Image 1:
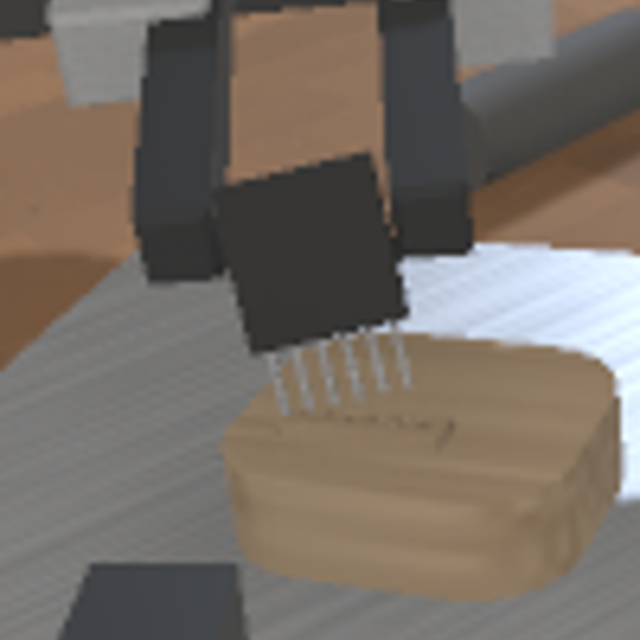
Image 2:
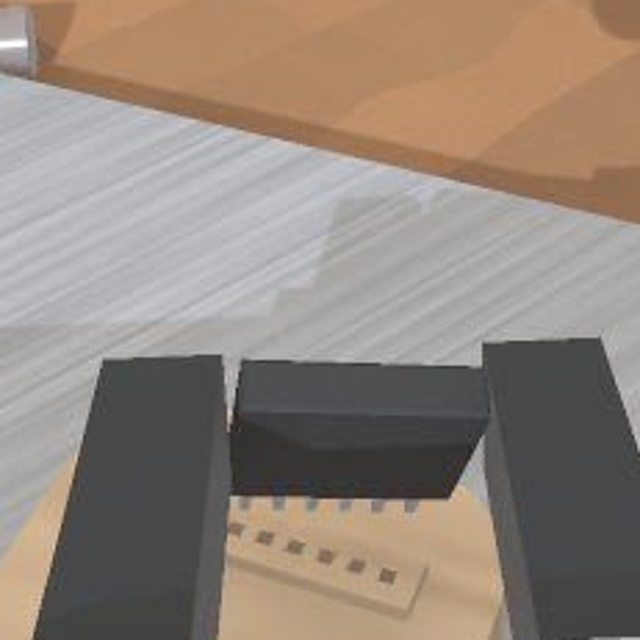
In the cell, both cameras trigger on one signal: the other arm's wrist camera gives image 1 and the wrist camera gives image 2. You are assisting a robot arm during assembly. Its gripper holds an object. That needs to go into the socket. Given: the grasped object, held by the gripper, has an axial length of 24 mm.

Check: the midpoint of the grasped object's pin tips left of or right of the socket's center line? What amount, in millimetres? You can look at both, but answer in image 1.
left, 1.6 mm

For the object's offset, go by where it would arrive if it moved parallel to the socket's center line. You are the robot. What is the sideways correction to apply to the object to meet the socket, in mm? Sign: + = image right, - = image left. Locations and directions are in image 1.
+1.6 mm

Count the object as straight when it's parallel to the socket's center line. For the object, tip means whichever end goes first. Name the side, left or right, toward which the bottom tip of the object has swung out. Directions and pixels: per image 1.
right

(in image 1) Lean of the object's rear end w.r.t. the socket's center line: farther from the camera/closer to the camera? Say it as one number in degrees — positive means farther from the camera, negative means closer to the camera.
20

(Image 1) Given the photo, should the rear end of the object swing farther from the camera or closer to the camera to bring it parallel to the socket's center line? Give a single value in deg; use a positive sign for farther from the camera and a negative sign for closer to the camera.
-20

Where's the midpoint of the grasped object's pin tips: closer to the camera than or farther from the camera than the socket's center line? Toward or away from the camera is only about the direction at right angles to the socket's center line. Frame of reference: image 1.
closer

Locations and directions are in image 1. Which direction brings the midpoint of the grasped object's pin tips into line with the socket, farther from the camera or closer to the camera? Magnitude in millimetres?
farther, 1.7 mm

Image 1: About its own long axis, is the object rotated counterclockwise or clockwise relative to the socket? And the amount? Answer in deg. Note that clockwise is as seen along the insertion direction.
counterclockwise, 23°
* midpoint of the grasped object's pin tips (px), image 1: (347, 401)
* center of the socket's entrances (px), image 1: (365, 418)
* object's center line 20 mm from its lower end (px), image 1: (299, 206)
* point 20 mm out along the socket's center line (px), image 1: (342, 238)
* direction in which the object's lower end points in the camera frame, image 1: [0.22, 0.97, 0.12]
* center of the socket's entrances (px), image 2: (310, 550)
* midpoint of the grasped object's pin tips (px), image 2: (327, 506)
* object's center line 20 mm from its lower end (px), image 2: (359, 409)
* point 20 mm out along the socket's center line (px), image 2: (297, 375)
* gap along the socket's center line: 3.1 mm
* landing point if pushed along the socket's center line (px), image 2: (328, 530)
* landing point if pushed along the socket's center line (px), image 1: (351, 428)
